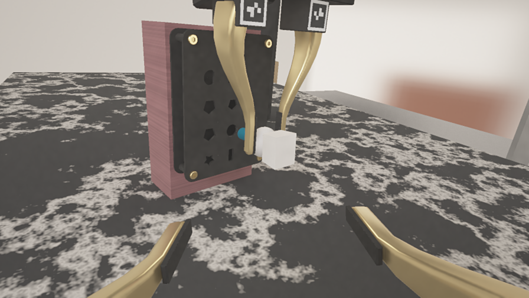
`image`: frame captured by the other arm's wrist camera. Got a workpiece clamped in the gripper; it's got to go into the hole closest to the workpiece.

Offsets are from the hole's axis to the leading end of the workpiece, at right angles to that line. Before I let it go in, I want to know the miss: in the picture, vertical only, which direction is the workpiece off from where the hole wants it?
Up
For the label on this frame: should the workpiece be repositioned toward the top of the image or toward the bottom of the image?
Bottom
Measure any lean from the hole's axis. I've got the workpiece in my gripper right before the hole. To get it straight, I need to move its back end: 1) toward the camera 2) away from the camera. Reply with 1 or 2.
2
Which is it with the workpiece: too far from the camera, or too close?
Too close to the camera, 4 mm.
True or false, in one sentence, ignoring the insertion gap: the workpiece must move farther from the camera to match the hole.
True, it must move farther from the camera.
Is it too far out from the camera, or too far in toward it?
Too far in toward the camera, 4 mm.
